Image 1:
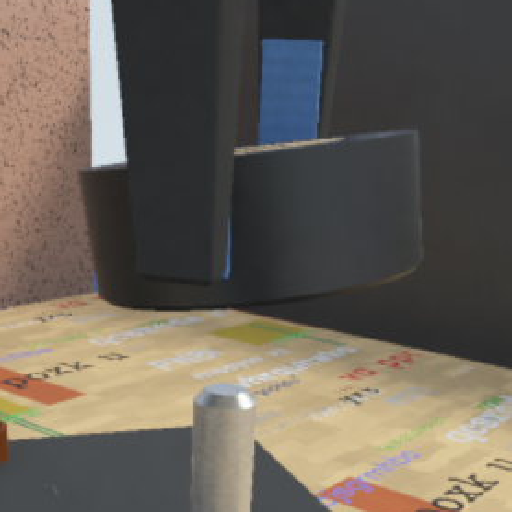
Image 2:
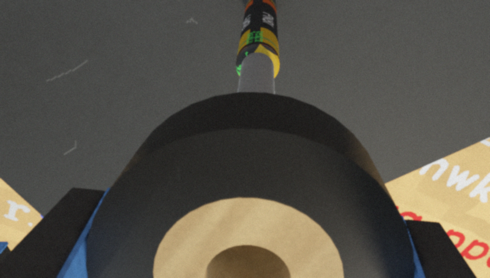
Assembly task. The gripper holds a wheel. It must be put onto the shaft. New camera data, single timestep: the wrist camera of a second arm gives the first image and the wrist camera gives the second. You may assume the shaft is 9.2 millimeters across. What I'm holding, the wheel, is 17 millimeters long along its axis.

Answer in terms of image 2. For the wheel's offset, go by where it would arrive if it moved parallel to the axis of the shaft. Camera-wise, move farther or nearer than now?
Nearer
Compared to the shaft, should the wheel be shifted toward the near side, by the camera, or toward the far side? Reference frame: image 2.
Toward the near side, 4 mm.
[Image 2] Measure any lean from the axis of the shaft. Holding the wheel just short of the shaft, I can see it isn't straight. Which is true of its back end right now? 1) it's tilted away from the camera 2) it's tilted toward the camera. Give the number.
2
